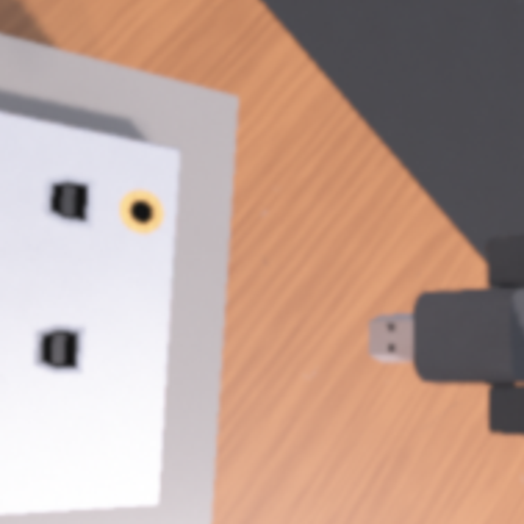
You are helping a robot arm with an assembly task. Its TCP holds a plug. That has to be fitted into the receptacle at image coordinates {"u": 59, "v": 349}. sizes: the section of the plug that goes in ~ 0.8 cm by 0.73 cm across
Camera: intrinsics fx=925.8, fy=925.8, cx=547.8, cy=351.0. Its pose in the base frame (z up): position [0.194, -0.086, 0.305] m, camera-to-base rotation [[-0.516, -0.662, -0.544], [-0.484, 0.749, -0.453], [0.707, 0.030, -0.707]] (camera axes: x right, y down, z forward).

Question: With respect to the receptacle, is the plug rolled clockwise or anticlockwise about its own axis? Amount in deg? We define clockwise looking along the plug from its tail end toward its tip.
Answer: 4° anticlockwise

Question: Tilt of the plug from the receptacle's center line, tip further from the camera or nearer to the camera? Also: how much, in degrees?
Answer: 8° nearer

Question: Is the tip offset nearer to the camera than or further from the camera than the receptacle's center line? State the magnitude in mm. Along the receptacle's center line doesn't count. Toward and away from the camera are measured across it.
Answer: 25 mm further

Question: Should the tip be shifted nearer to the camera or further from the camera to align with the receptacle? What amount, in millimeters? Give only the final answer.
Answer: 25 mm nearer

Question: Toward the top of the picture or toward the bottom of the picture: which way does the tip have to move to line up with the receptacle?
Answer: Down

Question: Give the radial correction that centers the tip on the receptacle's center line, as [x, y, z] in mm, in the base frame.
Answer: [16.1, 20.0, 0.0]

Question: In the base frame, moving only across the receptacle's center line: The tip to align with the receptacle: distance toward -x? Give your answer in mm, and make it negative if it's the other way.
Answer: -16

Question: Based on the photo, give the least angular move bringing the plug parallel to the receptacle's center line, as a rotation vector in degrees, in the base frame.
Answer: [-6, 5, 0]

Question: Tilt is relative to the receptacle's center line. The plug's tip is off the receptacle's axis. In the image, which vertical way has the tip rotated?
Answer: Down

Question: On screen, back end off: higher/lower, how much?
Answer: Higher, 2°

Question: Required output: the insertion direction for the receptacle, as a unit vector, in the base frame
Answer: [0.00, 0.00, -1.00]
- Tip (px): [384, 337]
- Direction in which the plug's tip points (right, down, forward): [-0.80, 0.00, 0.61]
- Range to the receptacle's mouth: 22.6 cm
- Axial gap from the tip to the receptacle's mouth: 84 mm
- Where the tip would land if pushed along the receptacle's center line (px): [176, 330]
